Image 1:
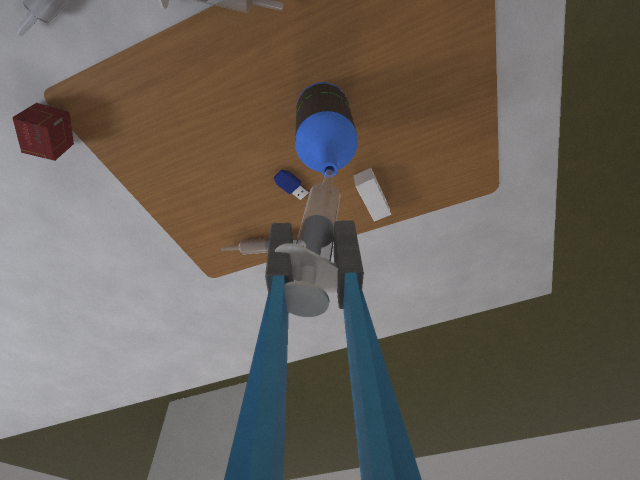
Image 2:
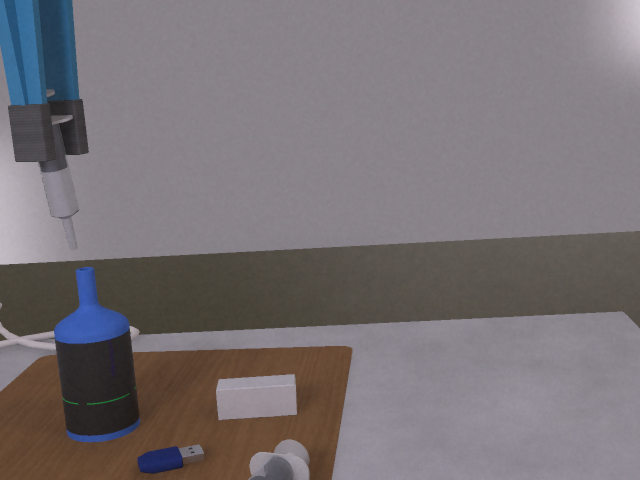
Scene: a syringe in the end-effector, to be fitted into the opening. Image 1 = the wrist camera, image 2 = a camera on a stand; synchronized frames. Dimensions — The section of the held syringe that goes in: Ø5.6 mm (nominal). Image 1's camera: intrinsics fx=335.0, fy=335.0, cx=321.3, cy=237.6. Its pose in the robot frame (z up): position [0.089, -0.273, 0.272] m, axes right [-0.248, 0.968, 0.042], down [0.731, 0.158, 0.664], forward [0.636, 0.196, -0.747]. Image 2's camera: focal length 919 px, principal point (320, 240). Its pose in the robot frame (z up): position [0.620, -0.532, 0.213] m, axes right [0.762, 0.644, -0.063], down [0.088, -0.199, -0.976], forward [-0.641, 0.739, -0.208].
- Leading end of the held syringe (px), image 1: (329, 172)
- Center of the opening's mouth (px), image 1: (329, 170)
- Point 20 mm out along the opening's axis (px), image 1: (331, 189)
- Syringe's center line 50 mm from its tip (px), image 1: (317, 230)
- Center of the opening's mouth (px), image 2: (84, 269)
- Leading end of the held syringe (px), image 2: (74, 248)
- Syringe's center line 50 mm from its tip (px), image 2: (53, 164)
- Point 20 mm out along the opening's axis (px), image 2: (80, 234)
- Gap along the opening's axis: 11.8 mm
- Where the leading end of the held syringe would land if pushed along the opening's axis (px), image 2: (76, 269)
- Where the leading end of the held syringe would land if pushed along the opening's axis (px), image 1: (328, 162)

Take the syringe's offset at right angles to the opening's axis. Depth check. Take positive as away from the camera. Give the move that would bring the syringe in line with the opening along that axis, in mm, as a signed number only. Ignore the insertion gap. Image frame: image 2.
-2.9

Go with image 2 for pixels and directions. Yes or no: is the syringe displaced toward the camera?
No

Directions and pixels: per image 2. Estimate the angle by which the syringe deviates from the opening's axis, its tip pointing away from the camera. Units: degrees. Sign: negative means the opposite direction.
7

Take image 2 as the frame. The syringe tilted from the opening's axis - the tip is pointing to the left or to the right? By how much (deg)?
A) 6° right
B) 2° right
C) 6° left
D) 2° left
A

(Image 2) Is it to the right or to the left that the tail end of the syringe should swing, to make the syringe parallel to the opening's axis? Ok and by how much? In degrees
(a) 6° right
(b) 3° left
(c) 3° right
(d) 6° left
a

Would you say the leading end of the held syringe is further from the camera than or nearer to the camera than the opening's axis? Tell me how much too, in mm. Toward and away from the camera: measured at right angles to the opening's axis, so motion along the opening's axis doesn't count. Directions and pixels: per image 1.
Nearer, 5.4 mm

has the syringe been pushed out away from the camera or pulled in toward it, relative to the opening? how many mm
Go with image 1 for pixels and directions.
pulled in toward the camera, 5.4 mm
